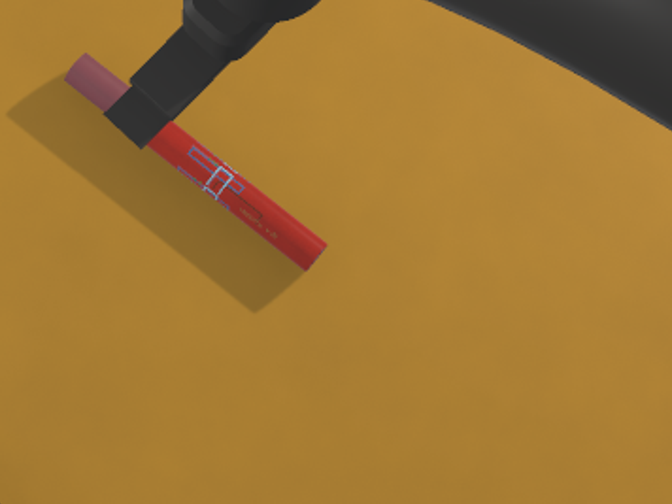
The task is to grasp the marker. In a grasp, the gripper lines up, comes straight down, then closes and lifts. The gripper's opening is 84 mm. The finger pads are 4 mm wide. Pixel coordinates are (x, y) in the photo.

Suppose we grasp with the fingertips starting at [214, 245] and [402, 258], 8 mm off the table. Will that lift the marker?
No.
